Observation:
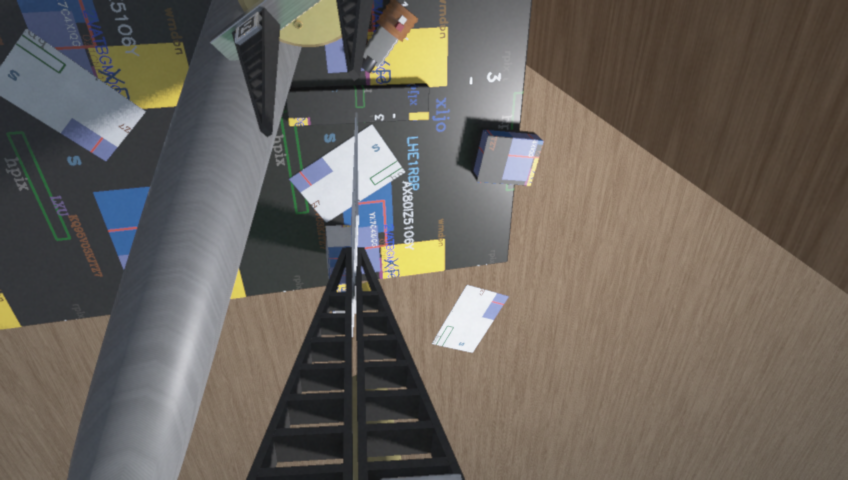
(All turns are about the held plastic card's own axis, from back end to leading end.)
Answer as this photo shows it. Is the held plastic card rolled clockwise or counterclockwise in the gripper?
clockwise
